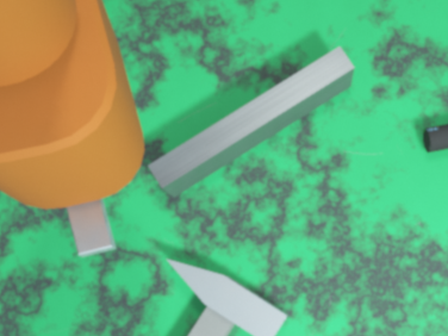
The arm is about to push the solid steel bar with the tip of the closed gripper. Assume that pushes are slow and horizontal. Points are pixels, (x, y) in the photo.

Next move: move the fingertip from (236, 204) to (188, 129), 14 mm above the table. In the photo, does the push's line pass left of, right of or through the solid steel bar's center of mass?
Left of it

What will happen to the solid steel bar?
It slides, and turns clockwise by about 25° (seen from above).
